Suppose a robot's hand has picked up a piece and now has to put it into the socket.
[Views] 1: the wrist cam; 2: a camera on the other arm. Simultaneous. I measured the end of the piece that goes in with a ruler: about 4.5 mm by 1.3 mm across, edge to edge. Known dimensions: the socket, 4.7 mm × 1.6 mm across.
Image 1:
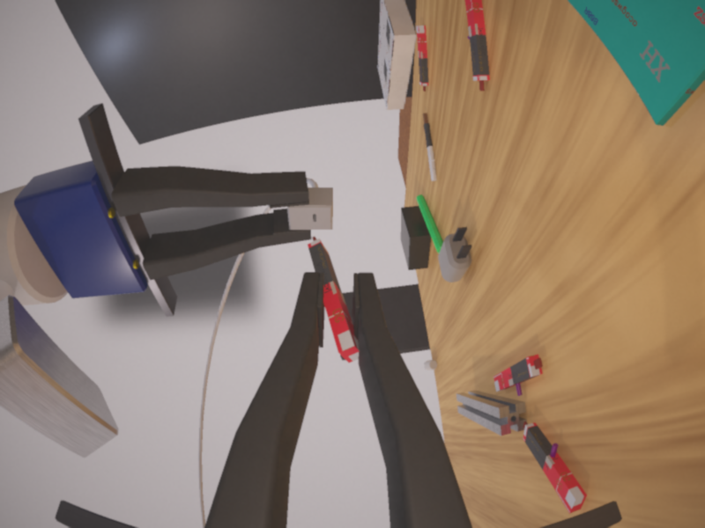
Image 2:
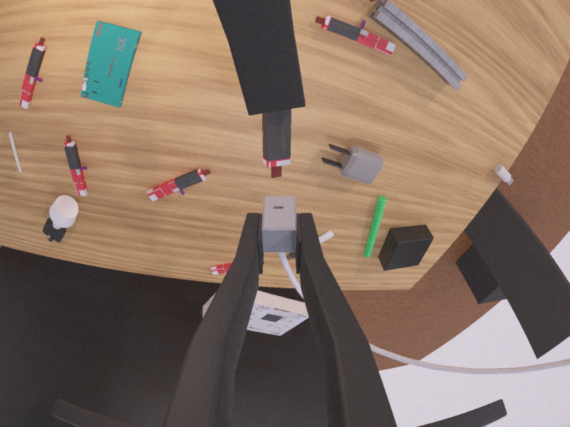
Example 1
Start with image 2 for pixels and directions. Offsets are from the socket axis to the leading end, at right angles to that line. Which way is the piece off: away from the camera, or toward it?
away
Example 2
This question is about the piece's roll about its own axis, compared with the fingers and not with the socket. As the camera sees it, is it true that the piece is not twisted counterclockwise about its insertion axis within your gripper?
No
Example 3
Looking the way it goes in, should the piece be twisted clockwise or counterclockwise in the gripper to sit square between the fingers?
It should be twisted clockwise in the gripper.
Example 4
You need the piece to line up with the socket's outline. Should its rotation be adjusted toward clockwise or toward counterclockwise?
It should be adjusted toward clockwise.
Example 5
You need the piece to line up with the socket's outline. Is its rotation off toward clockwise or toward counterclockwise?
It's off toward counterclockwise.
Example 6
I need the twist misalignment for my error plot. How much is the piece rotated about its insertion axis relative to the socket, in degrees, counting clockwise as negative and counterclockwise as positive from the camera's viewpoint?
23°
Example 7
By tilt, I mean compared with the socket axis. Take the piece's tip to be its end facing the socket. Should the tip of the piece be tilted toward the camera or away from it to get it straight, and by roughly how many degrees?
Away from the camera, 14°
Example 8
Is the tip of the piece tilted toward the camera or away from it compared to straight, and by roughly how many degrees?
Toward the camera, 14°
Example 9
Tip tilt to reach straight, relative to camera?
14° away from the camera.
